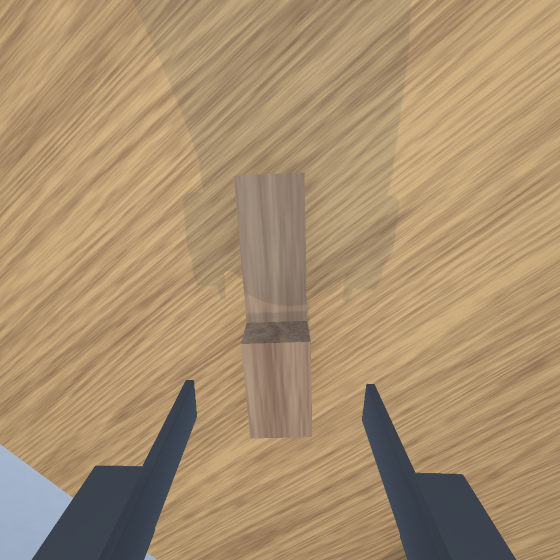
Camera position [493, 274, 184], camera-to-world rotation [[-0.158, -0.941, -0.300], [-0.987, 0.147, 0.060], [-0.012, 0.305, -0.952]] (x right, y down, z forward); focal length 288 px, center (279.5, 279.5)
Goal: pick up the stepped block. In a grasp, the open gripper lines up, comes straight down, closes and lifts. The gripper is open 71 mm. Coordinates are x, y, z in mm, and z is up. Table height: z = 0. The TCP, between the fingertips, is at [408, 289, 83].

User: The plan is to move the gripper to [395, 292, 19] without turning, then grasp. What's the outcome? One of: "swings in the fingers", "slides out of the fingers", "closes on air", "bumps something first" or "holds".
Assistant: holds

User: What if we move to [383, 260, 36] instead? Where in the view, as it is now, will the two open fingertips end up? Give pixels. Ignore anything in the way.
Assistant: [276, 371] and [394, 373]

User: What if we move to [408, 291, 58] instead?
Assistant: [207, 364] and [347, 367]

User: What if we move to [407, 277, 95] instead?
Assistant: [220, 416] and [404, 420]

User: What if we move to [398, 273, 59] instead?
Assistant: [245, 377] and [384, 380]
